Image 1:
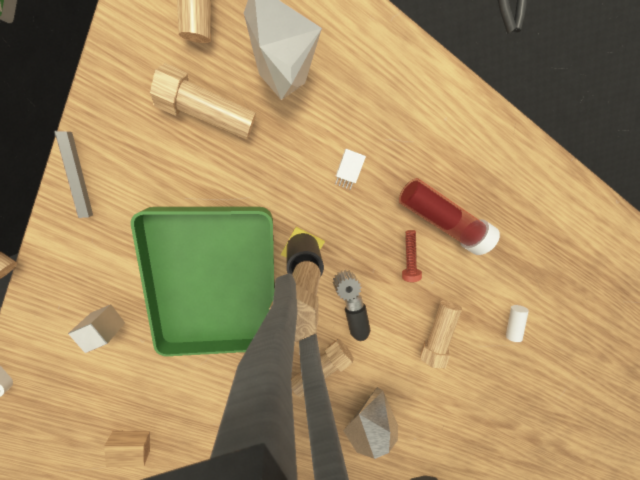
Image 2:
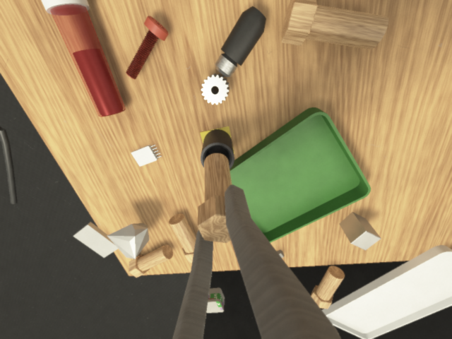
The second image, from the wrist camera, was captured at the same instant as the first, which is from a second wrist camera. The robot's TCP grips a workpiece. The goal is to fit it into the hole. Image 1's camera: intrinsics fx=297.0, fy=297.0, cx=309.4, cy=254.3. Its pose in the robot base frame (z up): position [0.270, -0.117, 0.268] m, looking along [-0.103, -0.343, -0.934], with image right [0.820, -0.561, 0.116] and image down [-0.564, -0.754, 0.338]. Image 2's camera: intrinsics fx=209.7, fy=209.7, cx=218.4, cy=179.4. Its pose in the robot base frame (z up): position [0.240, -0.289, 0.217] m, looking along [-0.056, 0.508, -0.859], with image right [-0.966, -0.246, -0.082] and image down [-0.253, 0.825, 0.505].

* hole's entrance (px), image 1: (305, 268)
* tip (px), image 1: (307, 273)
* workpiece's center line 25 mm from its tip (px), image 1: (303, 287)
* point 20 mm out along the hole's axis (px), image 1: (306, 280)
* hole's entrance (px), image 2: (217, 158)
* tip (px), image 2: (216, 163)
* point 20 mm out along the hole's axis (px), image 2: (217, 168)
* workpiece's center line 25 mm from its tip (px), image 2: (217, 182)
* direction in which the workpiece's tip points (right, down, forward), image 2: [-0.06, -0.65, 0.76]
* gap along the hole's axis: 10.5 mm
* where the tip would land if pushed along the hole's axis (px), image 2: (216, 158)
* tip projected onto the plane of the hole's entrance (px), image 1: (306, 267)
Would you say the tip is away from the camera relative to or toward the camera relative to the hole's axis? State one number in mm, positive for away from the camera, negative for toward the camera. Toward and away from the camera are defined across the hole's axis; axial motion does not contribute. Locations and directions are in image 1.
-0.2
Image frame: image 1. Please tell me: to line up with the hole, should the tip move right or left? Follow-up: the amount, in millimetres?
left, 0.9 mm
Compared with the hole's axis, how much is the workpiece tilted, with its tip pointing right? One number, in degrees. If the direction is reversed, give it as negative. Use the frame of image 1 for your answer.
10
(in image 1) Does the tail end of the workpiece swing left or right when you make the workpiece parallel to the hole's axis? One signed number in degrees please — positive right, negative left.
10
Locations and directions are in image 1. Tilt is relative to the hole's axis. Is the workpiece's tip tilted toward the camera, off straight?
No.
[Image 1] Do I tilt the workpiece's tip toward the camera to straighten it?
Yes.
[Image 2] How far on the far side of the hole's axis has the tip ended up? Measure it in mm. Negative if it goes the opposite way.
-0.4
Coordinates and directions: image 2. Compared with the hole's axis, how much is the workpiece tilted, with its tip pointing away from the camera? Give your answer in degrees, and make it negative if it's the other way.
-11
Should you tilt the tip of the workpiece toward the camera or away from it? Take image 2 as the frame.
away
